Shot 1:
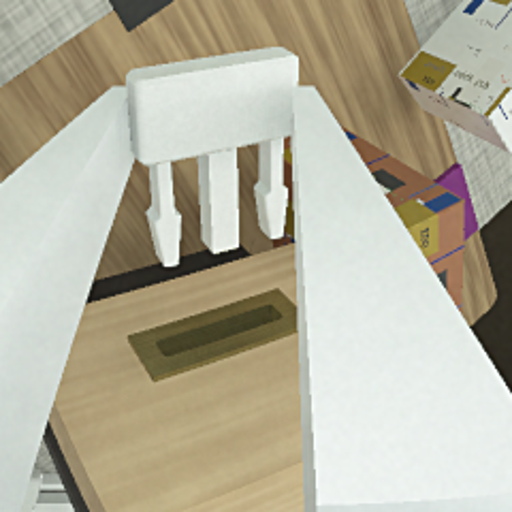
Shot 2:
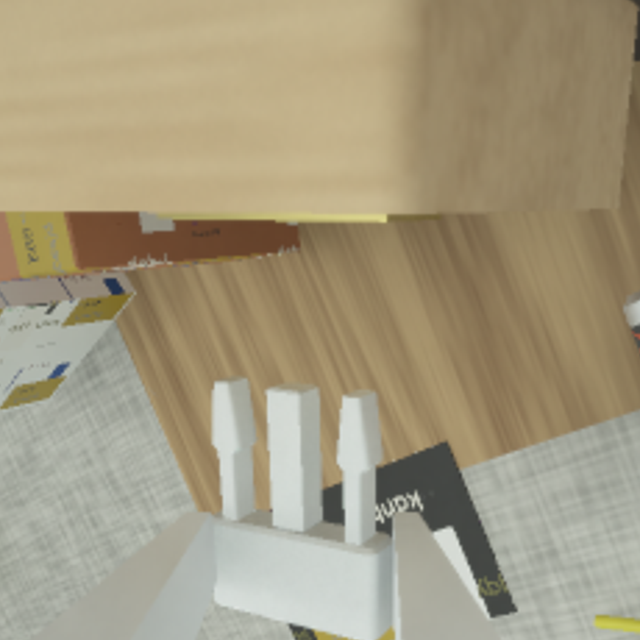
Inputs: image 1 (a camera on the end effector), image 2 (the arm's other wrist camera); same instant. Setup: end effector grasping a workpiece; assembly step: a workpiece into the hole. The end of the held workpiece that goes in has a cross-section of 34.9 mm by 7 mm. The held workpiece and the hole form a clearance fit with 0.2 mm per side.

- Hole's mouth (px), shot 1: (220, 329)
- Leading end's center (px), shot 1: (220, 244)
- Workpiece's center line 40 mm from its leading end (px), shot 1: (214, 92)
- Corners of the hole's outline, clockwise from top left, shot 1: (154, 341), (270, 303), (284, 317), (165, 357)
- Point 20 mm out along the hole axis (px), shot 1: (217, 269)
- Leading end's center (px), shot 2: (292, 386)
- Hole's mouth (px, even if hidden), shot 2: (295, 219)
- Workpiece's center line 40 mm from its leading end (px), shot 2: (300, 583)
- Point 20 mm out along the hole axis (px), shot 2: (299, 336)
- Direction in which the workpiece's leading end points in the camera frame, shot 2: [0.00, -0.93, -0.37]
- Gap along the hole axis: 29 mm
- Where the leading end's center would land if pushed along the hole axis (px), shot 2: (286, 219)
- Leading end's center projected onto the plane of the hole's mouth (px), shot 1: (224, 335)
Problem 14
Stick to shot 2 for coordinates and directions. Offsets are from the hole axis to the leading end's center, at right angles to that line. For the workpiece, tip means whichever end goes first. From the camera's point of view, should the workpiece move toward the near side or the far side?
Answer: Toward the far side.
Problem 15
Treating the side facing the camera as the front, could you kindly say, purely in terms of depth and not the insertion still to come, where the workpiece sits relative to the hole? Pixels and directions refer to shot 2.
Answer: In front of it
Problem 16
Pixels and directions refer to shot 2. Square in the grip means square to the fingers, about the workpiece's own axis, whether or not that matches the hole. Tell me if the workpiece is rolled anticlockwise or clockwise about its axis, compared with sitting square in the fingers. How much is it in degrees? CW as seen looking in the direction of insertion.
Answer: Anticlockwise, 27°
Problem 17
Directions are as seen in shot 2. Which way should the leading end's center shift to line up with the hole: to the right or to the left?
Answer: Right
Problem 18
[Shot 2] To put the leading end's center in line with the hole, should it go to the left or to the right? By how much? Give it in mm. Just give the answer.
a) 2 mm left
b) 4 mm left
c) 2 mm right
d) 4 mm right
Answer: c
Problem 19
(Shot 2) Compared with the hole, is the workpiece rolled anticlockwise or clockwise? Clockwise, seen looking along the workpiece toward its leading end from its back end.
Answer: Clockwise
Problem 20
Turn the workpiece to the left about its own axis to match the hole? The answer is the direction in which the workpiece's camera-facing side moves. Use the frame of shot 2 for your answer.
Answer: Yes
